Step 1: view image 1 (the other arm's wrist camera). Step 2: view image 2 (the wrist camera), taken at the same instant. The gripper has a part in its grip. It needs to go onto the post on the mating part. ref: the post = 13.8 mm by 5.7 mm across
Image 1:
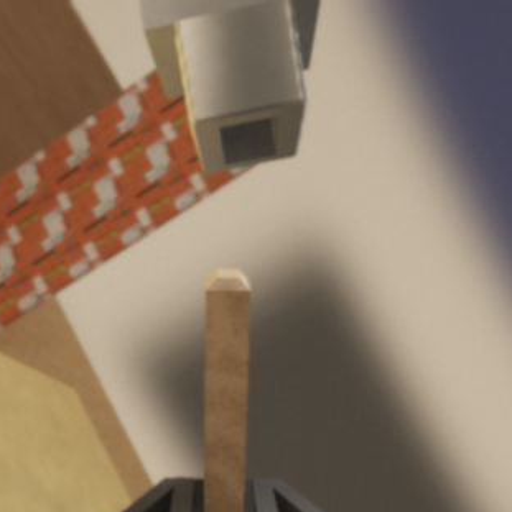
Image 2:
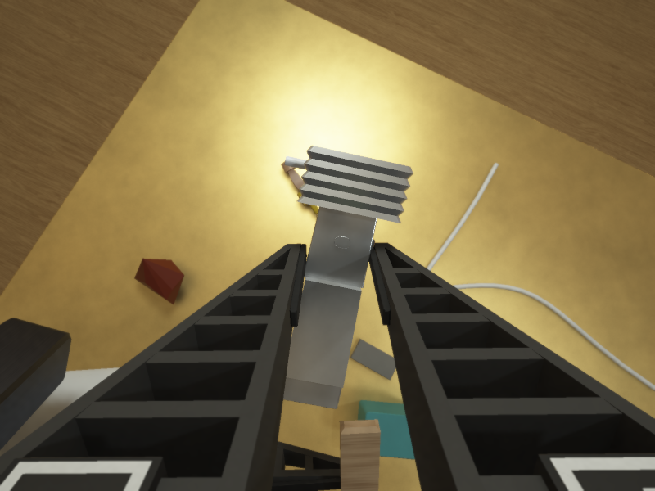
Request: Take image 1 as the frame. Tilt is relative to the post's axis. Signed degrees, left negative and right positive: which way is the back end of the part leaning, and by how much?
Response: -11°

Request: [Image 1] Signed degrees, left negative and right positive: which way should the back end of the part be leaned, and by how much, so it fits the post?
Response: +11°

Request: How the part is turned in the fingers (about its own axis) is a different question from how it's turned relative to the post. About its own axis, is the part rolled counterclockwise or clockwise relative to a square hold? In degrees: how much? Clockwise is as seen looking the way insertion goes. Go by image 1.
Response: 1° counterclockwise

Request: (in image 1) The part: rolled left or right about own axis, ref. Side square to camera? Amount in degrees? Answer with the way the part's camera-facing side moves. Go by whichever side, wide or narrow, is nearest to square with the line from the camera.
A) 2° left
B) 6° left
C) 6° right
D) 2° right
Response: D

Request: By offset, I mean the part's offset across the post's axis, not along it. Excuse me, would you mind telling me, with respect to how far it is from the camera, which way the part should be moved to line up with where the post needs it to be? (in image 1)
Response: Farther from the camera

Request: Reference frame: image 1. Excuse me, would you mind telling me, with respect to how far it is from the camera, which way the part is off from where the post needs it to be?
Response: Too near the camera

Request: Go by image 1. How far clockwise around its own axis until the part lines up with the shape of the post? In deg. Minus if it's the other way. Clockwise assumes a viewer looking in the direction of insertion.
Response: -2

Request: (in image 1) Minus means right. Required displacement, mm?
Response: 2 mm

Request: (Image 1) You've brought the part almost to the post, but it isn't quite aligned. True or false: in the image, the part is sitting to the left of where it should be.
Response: False

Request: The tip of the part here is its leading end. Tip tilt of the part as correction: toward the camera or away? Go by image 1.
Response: As correction, the tip should be tilted 14° away from the camera.
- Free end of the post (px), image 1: (227, 273)
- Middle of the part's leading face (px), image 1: (249, 142)
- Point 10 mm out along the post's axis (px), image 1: (229, 195)
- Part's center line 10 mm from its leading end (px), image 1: (234, 46)
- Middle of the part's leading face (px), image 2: (307, 394)
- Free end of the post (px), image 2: (359, 423)
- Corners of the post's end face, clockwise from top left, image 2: (343, 421), (374, 419), (375, 426), (344, 427)
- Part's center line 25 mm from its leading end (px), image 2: (323, 323)
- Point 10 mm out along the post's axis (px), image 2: (359, 401)
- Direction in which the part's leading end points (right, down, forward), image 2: [-0.21, 0.96, 0.17]
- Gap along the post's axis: 16 mm
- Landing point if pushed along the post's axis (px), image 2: (309, 430)
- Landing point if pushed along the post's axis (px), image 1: (245, 290)
